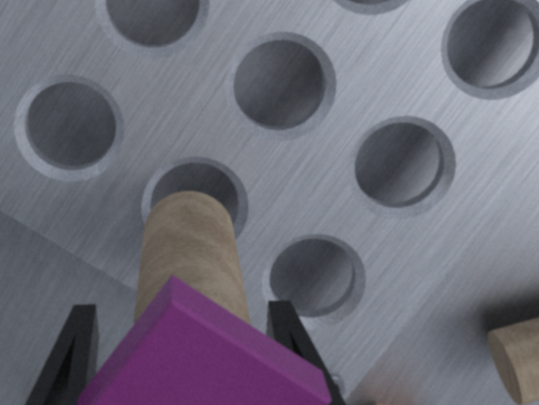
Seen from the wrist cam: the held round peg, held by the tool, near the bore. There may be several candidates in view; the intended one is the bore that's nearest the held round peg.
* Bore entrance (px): (195, 207)
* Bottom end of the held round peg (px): (188, 233)
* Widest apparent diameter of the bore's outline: 89 px
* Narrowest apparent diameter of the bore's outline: 84 px
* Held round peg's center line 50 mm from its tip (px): (193, 362)
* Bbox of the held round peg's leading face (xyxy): [143, 191, 233, 274]
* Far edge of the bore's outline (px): (197, 249)
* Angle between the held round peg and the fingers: 15°
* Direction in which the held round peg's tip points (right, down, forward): [-0.01, -0.25, 0.97]
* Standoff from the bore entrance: 9.0 mm
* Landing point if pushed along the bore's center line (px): (187, 218)
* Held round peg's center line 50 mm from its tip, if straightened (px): (194, 362)
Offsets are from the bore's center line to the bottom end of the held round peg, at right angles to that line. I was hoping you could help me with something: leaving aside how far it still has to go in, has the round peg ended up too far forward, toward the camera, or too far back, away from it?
back
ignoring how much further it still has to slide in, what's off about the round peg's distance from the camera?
it's too far
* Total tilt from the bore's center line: 0°
